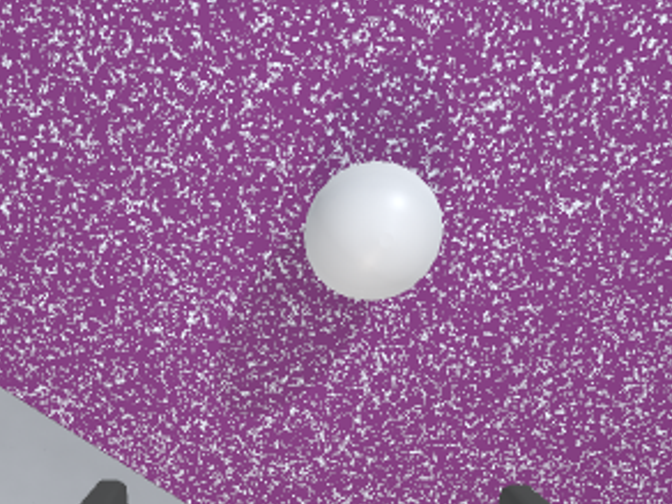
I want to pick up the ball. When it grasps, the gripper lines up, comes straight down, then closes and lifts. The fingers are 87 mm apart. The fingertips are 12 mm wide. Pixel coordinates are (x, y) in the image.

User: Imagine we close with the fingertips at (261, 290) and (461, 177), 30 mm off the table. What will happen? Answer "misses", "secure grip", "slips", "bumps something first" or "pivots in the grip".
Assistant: secure grip
